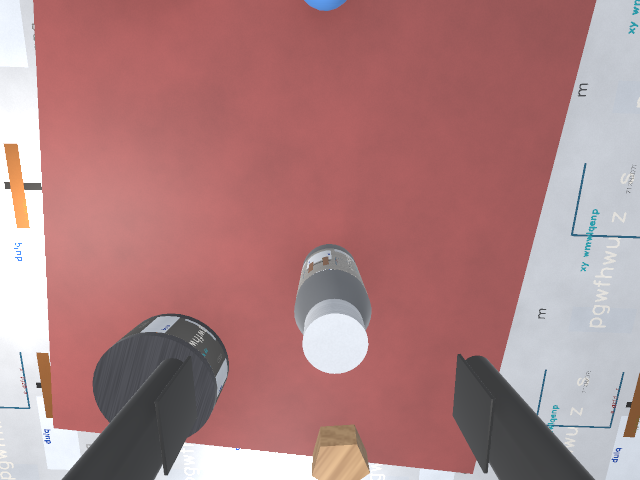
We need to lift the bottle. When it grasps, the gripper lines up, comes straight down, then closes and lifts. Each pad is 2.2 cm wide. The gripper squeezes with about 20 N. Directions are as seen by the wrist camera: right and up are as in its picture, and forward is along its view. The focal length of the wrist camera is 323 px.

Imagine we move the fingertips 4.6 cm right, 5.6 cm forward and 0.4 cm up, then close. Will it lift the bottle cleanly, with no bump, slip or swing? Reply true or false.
false
